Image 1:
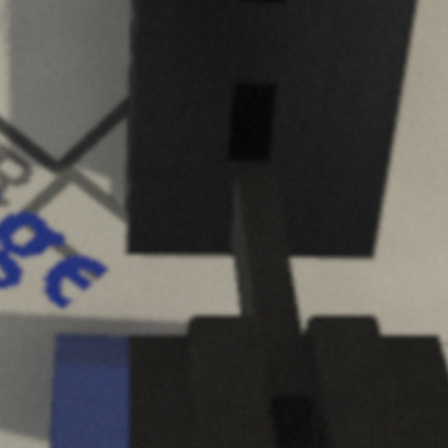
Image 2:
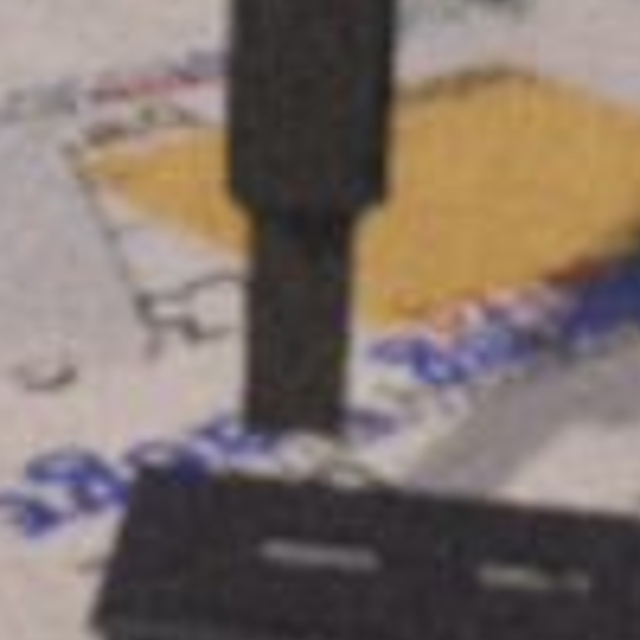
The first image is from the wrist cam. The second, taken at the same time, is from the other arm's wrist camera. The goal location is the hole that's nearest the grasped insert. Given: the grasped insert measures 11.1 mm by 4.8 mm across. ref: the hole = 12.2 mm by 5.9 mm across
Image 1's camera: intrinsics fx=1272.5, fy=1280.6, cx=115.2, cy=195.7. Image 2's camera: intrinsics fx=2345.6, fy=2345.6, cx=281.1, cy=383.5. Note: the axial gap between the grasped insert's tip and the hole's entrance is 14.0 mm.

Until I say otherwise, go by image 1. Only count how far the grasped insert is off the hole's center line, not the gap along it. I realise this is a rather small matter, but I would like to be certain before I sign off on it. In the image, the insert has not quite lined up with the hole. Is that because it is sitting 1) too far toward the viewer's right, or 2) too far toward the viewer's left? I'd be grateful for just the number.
2

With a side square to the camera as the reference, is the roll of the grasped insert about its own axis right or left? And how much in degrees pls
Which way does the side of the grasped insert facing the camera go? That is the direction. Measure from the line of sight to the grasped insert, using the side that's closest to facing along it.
10 degrees right

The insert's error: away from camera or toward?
Away from the camera.

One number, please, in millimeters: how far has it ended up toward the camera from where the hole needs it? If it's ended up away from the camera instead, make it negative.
-4 mm

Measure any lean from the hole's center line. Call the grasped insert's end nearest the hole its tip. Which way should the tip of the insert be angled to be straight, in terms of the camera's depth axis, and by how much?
Away from the camera, 2°

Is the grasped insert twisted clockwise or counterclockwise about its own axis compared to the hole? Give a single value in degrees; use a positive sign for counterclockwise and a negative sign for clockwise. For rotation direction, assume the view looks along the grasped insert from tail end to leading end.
1

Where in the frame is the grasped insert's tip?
(252, 208)

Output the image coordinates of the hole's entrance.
(251, 123)

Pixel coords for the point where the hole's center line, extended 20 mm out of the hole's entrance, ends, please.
(267, 209)

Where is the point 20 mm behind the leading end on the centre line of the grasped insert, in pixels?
(268, 315)

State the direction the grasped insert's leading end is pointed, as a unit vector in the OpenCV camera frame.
[0.00, -0.59, 0.81]

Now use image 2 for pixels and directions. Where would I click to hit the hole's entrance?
(319, 549)

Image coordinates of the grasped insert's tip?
(294, 427)

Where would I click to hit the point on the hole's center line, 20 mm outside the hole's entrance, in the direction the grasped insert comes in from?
(334, 384)

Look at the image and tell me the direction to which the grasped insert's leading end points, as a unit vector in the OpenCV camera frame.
[-0.03, 0.90, 0.43]

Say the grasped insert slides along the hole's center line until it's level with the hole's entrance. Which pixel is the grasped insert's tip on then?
(284, 541)

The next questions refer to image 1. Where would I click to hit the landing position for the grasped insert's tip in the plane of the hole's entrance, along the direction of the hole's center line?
(243, 148)
